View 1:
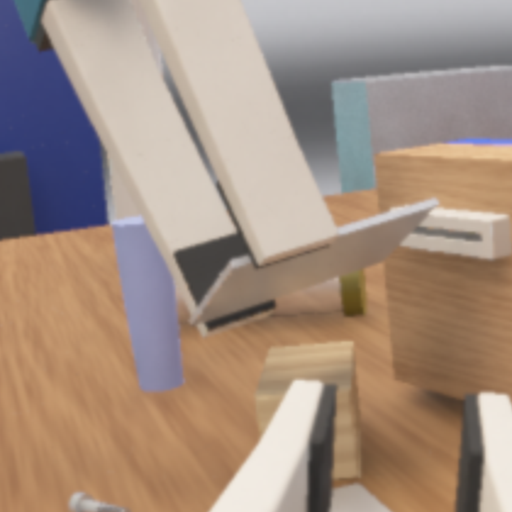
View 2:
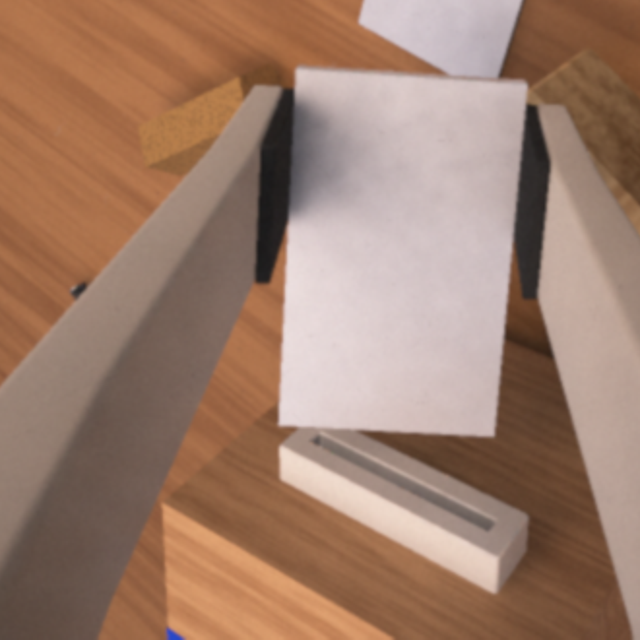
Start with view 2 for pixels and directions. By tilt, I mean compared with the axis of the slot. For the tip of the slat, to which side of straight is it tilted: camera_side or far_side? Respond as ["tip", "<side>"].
["tip", "camera_side"]
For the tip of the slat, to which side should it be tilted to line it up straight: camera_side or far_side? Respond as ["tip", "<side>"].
["tip", "far_side"]
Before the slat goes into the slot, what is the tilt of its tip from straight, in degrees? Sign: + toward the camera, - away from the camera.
+4°
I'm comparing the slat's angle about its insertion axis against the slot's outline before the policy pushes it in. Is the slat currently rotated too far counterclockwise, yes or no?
Yes.
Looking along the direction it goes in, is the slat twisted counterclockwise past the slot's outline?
Yes.
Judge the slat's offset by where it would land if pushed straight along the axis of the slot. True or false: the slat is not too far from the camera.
True
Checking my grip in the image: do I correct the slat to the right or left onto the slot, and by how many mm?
Right, 2.6 mm
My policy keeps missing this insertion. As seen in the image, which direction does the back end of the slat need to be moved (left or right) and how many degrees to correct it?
Left, 3 degrees
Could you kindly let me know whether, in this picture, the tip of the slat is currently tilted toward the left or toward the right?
The tip is tilted toward the left.
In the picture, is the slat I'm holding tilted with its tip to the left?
Yes
